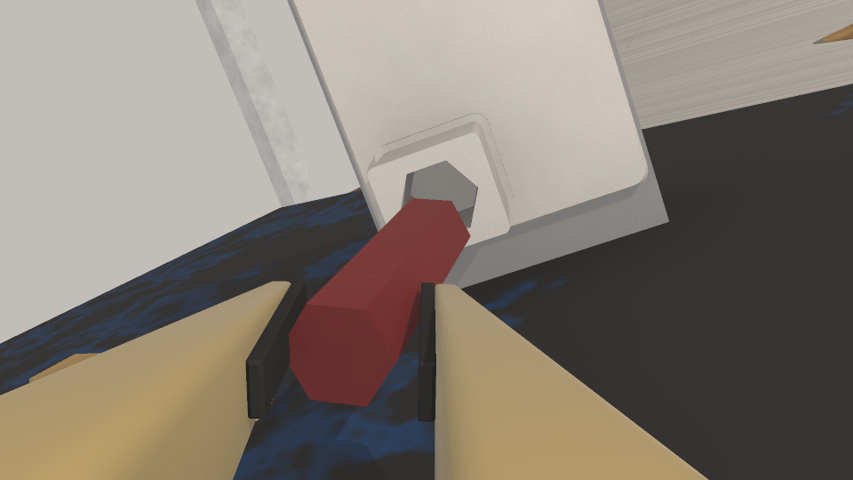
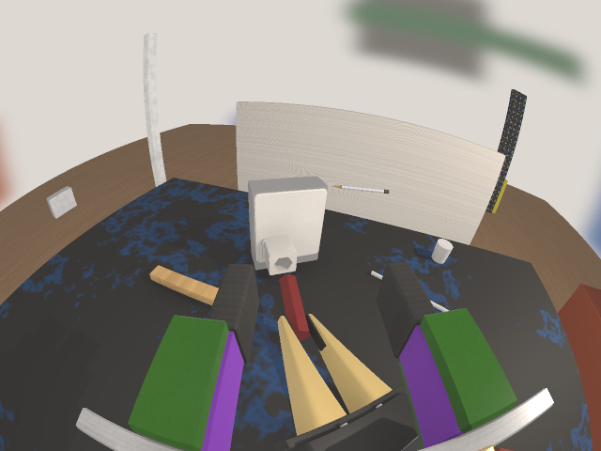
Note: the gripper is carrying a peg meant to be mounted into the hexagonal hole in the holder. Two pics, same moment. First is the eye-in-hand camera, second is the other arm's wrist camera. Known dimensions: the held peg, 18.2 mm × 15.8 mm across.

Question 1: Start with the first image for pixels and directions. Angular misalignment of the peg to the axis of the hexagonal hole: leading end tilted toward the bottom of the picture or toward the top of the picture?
up
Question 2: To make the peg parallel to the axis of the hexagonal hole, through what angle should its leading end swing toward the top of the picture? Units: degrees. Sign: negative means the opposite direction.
-2
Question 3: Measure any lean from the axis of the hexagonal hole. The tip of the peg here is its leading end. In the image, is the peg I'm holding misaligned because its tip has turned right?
Yes
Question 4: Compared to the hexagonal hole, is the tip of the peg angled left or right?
Right.
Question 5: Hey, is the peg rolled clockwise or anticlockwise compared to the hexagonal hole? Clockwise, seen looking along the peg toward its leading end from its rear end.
clockwise
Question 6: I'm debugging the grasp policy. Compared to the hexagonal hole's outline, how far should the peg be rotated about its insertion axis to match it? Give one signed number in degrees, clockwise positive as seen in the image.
-21°
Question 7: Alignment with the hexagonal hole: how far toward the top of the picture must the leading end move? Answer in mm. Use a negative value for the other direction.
+2.8
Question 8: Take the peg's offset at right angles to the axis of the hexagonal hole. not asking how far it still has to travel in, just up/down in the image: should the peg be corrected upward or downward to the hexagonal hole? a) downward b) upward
b
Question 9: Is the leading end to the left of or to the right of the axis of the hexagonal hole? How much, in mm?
0.1 mm left
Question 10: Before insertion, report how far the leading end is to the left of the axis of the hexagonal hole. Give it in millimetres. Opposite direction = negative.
+0.1
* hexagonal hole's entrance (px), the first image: (438, 200)
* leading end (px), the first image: (431, 233)
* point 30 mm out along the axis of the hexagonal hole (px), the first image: (428, 230)
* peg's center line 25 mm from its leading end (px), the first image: (403, 269)
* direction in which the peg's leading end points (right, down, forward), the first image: [0.22, -0.29, 0.93]
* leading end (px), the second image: (287, 280)
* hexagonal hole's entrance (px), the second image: (283, 264)
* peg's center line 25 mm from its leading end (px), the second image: (291, 299)
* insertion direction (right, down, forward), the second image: [-0.32, -0.54, 0.78]
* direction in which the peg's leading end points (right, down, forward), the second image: [-0.19, -0.54, 0.82]
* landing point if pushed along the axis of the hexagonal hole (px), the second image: (282, 266)
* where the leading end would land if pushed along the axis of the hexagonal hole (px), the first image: (438, 211)
